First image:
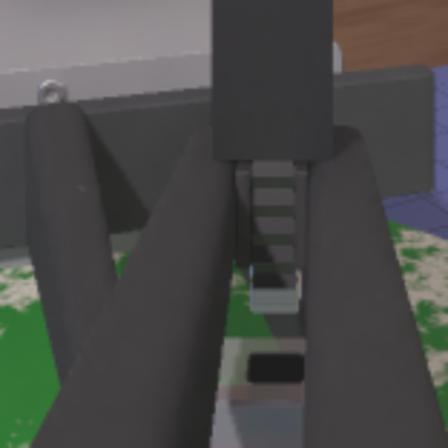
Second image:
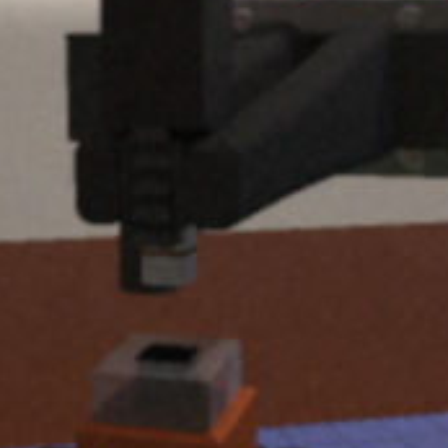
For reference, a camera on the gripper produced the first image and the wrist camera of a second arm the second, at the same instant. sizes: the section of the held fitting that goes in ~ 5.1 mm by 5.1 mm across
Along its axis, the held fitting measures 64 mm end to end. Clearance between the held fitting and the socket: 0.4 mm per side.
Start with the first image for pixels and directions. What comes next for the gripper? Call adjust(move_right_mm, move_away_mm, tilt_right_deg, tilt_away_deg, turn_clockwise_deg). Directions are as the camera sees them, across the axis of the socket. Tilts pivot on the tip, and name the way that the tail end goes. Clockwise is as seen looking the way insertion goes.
adjust(0.0, 1.6, 0, 4, 0)
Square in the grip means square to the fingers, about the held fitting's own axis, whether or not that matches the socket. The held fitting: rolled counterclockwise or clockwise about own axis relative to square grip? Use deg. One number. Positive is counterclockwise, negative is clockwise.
0
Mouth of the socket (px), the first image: (276, 367)
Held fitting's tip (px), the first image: (275, 299)
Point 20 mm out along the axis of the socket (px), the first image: (274, 180)
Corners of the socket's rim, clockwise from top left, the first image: (250, 353), (303, 353), (302, 382), (247, 381)
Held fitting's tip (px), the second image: (170, 280)
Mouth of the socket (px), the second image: (168, 353)
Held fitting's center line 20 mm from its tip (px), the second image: (168, 107)
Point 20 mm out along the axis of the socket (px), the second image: (163, 179)
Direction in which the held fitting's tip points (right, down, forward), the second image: [0.01, 1.00, -0.06]
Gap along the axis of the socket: 7.9 mm
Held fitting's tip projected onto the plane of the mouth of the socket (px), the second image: (171, 348)
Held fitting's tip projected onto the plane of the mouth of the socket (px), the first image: (276, 375)
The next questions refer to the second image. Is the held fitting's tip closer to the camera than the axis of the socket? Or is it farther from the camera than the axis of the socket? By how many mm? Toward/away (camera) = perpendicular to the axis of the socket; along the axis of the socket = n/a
1.5 mm farther
